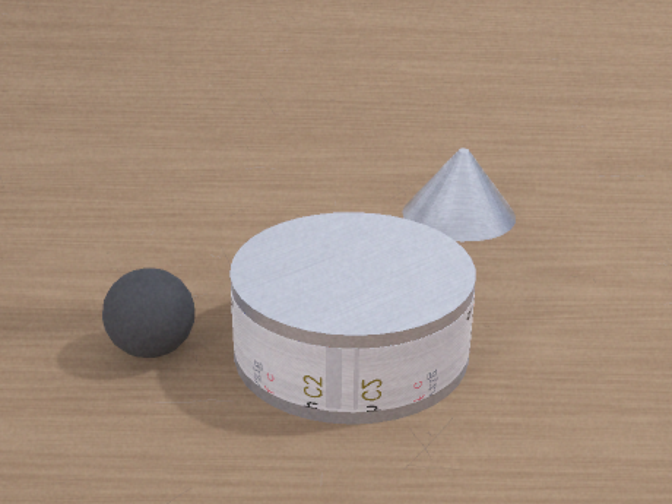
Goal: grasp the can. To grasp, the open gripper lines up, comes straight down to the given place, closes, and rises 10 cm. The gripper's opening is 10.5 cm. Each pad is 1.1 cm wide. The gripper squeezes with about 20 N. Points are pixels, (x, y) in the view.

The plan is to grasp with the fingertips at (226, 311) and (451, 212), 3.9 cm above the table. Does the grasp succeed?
No.
